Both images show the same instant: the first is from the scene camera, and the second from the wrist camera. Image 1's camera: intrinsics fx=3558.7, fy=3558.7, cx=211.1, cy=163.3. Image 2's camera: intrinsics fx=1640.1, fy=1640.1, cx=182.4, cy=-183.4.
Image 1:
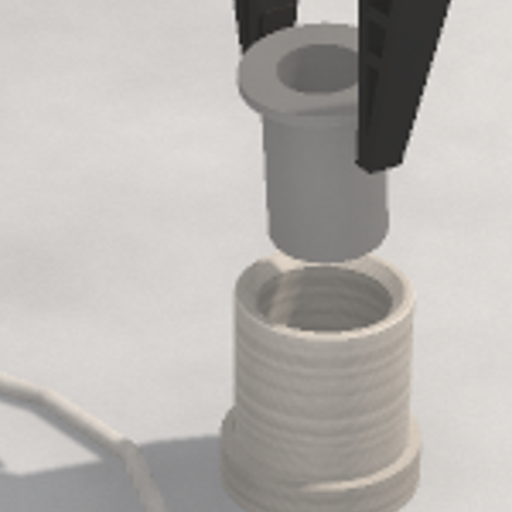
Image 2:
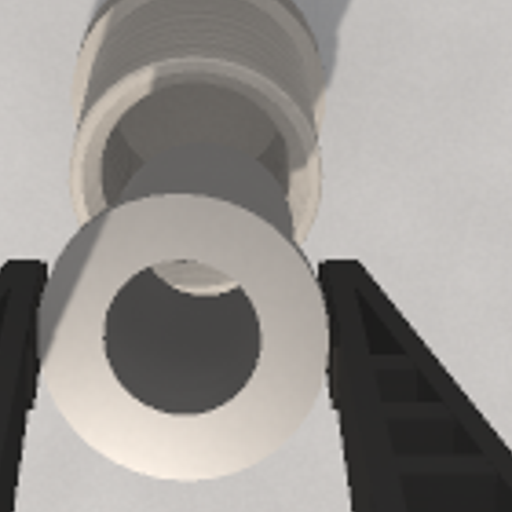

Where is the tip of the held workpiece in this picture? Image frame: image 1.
(328, 227)

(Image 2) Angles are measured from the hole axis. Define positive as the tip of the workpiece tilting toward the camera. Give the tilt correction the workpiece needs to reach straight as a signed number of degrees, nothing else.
6

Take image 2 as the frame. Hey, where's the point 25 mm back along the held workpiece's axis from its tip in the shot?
(185, 318)

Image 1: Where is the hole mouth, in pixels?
(324, 290)

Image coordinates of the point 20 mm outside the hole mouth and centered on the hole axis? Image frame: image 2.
(192, 260)

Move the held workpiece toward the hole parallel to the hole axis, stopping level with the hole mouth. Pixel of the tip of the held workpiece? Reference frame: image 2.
(204, 191)

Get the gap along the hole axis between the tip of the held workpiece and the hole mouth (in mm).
10 mm

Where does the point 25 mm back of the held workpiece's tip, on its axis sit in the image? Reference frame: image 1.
(322, 94)

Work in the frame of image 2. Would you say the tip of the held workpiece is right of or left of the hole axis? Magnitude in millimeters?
right, 1 mm

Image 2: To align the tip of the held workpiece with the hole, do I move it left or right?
left

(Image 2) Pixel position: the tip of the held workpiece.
(203, 230)

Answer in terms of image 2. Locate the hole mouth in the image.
(195, 180)

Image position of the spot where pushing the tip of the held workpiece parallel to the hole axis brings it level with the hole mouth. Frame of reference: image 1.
(326, 285)

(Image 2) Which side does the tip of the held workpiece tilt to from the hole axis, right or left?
right

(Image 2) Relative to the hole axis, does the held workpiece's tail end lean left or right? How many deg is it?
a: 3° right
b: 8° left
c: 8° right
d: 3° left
d

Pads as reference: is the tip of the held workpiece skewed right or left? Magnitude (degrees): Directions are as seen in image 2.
right, 4°

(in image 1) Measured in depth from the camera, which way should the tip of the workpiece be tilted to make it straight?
Toward the camera

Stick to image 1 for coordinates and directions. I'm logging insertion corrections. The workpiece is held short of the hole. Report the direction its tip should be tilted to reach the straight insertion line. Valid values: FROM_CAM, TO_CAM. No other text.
TO_CAM
